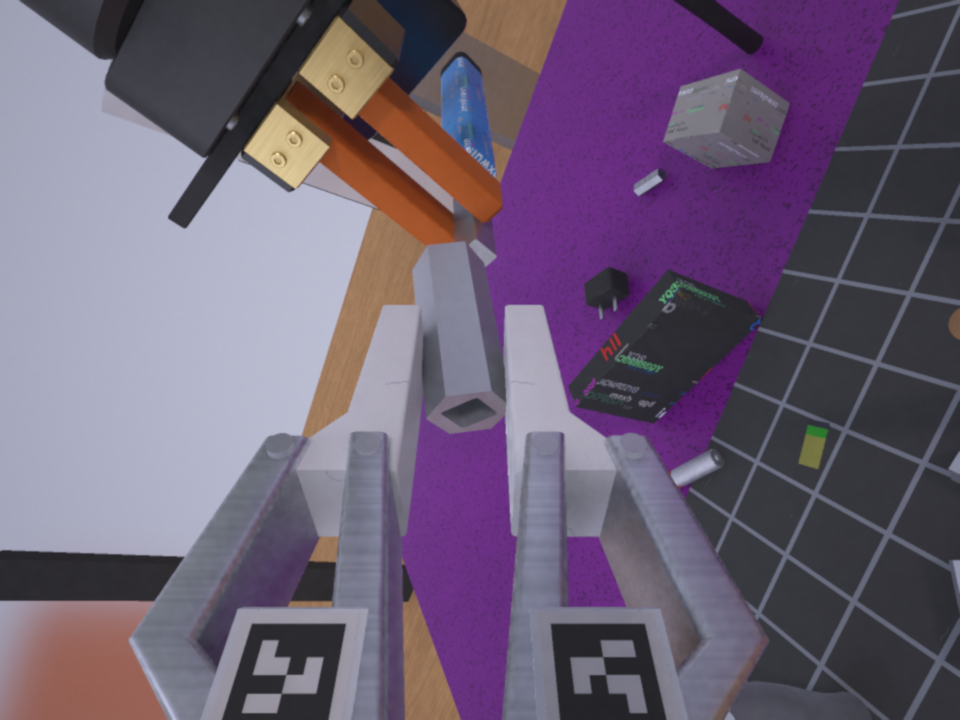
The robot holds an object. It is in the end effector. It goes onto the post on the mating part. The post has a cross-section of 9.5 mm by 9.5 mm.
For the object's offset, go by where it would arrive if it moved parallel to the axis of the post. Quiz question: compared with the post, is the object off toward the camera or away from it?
Toward it
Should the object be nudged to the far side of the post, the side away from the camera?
Yes
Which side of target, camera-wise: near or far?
Near.
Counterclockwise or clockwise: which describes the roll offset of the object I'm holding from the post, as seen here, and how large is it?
Clockwise, 14°.
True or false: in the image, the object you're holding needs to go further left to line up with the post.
False
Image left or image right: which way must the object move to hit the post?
Image right
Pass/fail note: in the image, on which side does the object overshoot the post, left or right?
Left
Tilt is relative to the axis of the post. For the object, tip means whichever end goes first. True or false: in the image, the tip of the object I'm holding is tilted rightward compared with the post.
False
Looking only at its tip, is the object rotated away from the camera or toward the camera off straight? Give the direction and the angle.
Toward the camera, 9°
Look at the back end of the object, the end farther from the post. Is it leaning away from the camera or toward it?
Away
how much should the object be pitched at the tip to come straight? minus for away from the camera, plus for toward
-9°
